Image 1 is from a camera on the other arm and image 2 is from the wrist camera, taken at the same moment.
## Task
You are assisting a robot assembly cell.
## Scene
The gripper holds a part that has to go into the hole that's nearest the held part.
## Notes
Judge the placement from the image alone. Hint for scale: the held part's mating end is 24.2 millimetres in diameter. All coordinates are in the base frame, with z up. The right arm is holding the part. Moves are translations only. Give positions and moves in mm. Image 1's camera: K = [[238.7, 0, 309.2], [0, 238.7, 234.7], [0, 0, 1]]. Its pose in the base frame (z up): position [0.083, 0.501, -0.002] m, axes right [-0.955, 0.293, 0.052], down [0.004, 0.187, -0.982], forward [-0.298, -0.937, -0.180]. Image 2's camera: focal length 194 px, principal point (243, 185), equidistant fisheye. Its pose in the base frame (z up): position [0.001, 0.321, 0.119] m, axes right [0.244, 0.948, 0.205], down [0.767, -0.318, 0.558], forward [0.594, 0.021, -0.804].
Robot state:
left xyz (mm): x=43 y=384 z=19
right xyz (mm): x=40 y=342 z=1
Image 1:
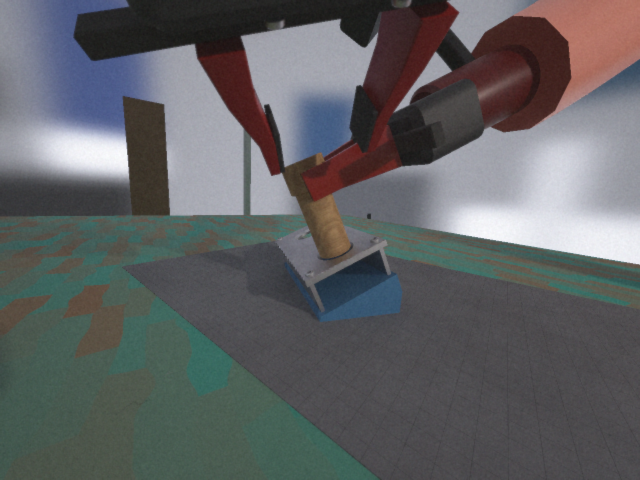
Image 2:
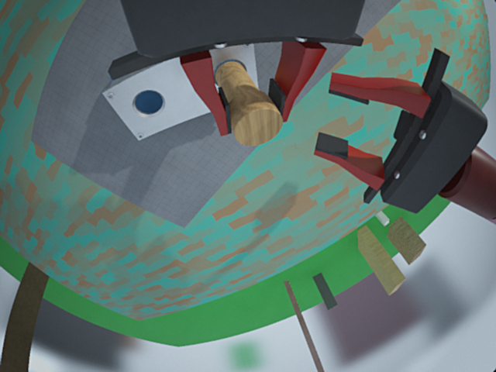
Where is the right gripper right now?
x=40 y=342 z=1
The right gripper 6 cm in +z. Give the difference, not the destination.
x=0 y=0 z=60
